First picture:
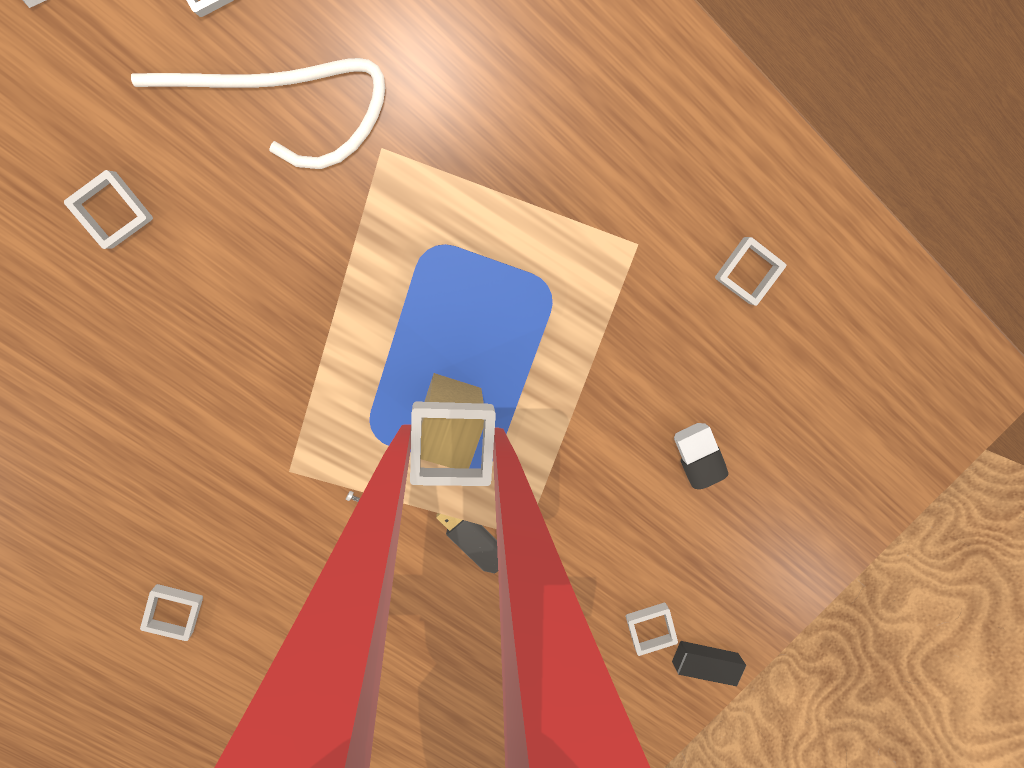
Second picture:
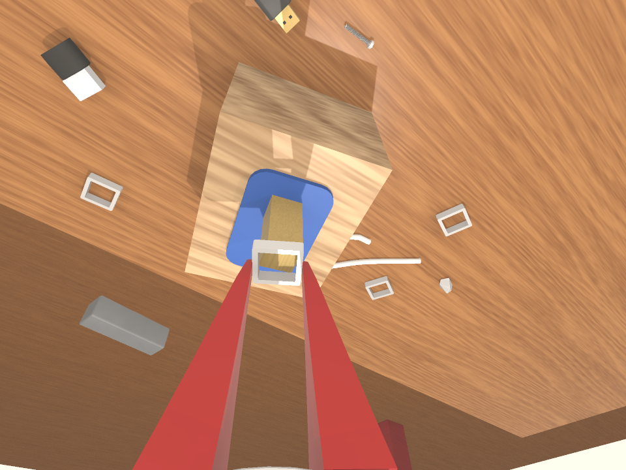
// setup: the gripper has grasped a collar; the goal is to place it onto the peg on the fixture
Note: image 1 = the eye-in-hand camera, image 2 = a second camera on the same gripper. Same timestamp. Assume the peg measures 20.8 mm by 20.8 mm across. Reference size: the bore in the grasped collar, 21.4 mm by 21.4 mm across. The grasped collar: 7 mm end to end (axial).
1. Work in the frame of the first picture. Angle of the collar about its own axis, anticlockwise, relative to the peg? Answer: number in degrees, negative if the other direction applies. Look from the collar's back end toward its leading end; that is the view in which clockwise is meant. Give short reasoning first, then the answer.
Across its leading end, its midline runs from (411, 439) to (491, 441)
Matched to the peg, that would run from (413, 429) to (489, 450)
So it's rolled about 16° anticlockwise
So: 16
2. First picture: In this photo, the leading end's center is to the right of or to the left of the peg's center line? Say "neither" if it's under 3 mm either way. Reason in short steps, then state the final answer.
Leading end at (452, 440), peg at (448, 438)
Gap along the axis ≈ 1.0 mm
Pushed straight on, it lands at (452, 439)
Its miss has a component of 3.4 px to the right
Scale that way ≈ 2.86 px/mm
Offset = 3.4 / 2.86 = 1.2 mm
So: neither
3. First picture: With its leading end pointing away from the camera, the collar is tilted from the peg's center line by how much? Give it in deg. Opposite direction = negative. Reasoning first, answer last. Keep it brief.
If it were straight, the collar would be seen about 20° from end-on
It's seen about 22° from end-on
Its back end leans 22 - 20 = 2° further from the camera, so its leading end points nearer to the camera
So: -2
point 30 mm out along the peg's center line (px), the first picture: (447, 471)
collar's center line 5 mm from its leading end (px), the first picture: (452, 445)
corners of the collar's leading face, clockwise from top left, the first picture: (412, 401), (494, 403), (489, 476), (410, 475)
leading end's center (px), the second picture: (278, 258)
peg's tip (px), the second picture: (280, 257)
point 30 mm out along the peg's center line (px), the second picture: (278, 299)
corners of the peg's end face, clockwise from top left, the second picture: (267, 241), (303, 250), (291, 273), (257, 265)
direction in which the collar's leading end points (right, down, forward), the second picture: [-0.01, -0.64, 0.77]
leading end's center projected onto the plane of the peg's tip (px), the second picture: (278, 257)
